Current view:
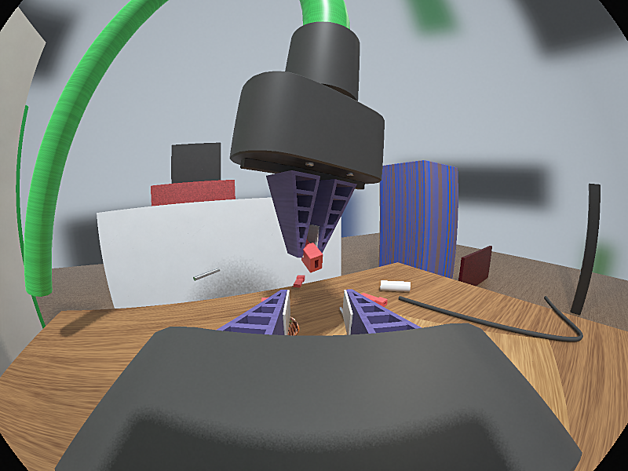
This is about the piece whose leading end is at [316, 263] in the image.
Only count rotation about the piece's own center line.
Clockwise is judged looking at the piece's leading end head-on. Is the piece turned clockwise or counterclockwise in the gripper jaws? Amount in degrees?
21° counterclockwise
